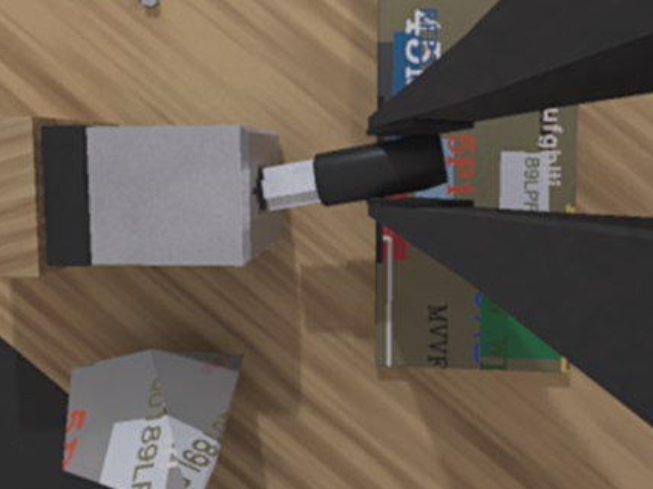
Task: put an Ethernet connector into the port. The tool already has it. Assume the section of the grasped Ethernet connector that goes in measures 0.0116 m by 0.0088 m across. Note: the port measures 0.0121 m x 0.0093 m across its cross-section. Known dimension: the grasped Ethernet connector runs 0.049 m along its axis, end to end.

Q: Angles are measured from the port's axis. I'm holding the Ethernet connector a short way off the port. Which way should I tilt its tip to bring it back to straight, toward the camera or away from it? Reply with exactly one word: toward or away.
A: toward
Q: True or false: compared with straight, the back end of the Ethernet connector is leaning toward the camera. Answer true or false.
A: true
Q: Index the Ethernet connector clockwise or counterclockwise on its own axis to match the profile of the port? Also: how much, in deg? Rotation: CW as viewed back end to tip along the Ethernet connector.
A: 3° counterclockwise
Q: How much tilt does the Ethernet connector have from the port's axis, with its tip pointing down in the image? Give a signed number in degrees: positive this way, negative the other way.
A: 9
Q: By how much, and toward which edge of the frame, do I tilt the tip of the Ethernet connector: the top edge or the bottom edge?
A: 9° toward the top edge
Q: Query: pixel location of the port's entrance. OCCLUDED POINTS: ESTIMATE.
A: (262, 189)
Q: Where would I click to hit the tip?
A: (270, 189)
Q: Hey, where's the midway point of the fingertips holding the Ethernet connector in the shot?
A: (393, 167)
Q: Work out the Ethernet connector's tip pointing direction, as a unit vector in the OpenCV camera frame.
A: [-0.97, 0.17, 0.19]
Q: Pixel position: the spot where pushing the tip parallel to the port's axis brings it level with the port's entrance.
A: (260, 189)
